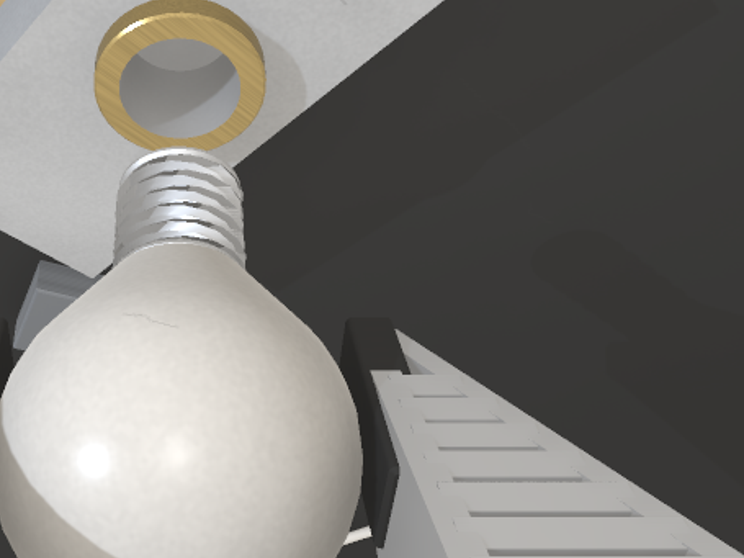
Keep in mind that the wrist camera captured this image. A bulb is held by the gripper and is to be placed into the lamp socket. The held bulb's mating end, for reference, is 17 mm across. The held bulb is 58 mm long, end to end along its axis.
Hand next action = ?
It's lined up and straight, so push it straight in.
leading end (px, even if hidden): (179, 190)
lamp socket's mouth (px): (179, 91)
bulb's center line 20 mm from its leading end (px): (178, 309)
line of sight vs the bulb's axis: 45°
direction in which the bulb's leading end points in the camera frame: [0.01, -0.81, 0.59]
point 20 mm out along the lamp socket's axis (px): (179, 185)
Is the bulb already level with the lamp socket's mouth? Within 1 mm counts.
no
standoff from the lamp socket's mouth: 21.4 mm
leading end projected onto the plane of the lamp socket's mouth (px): (180, 88)
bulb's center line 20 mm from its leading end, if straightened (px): (179, 309)
